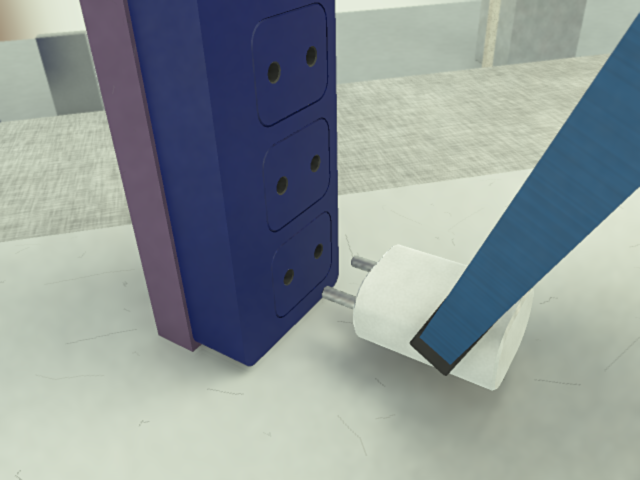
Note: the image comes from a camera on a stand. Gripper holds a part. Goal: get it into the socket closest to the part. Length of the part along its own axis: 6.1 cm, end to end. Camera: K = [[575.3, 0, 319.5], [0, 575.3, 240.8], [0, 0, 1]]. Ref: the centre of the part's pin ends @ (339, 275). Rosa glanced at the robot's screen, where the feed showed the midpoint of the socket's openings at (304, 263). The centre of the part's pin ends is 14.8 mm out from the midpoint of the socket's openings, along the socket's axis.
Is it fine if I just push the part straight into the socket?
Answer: No. Roll the part 5 deg clockwise, as seen from its back end. Then push it straight in.
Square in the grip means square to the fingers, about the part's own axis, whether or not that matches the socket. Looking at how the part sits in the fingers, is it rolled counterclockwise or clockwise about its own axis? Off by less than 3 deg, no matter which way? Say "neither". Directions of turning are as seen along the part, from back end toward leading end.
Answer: Counterclockwise
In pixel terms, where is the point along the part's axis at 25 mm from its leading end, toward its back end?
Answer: (404, 298)
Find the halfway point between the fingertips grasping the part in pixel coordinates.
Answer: (454, 330)
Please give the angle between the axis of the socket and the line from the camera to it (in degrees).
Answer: 61 deg
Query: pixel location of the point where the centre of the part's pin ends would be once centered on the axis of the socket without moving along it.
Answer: (339, 276)
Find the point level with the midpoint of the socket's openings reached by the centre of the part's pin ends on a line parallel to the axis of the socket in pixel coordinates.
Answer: (304, 263)
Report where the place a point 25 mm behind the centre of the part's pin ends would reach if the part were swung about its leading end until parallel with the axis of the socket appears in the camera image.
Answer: (404, 298)
